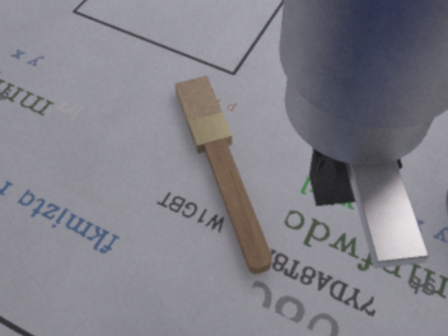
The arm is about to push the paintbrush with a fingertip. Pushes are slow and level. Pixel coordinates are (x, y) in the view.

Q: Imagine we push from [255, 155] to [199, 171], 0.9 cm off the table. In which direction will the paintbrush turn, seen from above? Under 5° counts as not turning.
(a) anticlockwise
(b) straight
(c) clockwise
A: c

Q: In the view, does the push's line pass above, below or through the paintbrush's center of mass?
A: Below it

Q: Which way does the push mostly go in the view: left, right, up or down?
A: left
